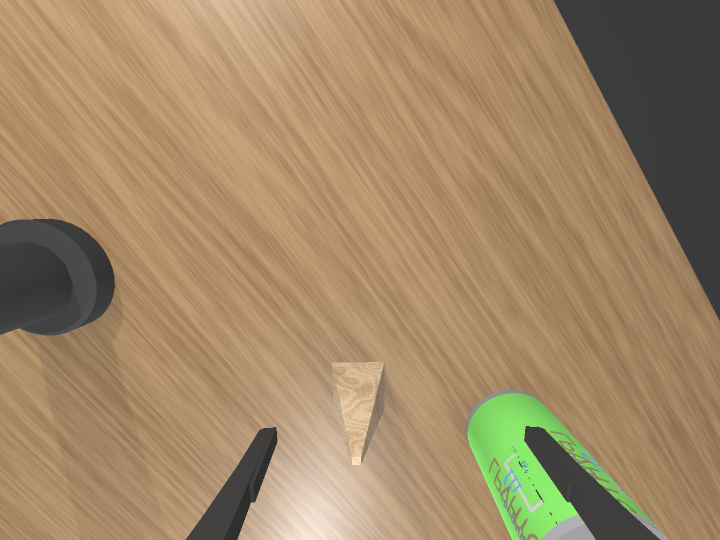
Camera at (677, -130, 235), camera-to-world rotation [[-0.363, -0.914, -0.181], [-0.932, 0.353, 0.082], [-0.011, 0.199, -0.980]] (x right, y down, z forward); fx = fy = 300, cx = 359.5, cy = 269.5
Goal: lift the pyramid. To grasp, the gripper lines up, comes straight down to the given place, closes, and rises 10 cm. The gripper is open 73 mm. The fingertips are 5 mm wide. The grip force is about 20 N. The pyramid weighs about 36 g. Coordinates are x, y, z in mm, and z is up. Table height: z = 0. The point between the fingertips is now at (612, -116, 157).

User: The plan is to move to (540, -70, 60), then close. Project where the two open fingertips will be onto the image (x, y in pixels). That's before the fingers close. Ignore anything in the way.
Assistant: (300, 436) and (408, 435)

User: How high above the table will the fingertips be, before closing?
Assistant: 60 mm

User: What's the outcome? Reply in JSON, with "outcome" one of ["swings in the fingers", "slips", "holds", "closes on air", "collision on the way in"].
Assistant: {"outcome": "holds"}
